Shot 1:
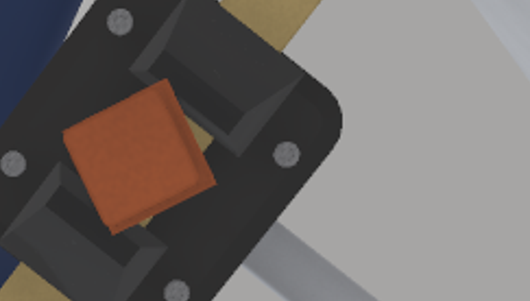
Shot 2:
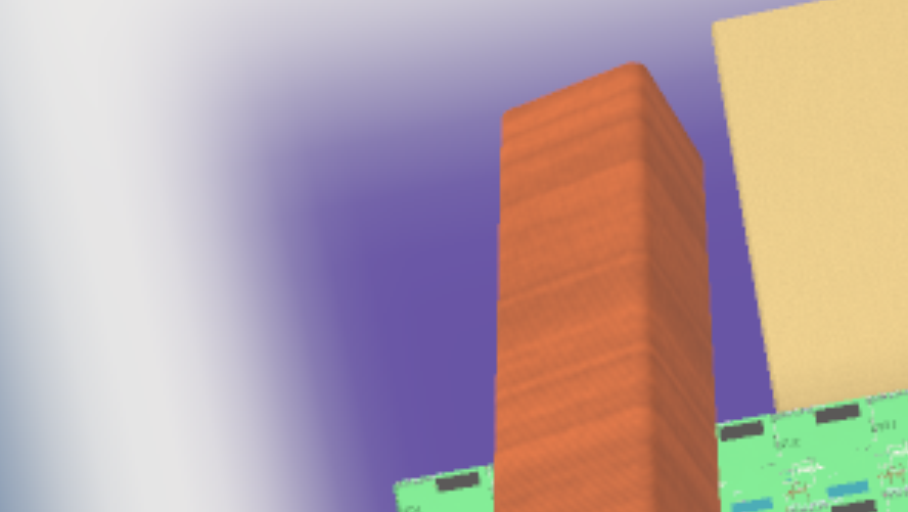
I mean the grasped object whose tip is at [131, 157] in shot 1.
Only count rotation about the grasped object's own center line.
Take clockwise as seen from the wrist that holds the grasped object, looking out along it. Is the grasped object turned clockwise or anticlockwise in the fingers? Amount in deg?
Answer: anticlockwise, 26°
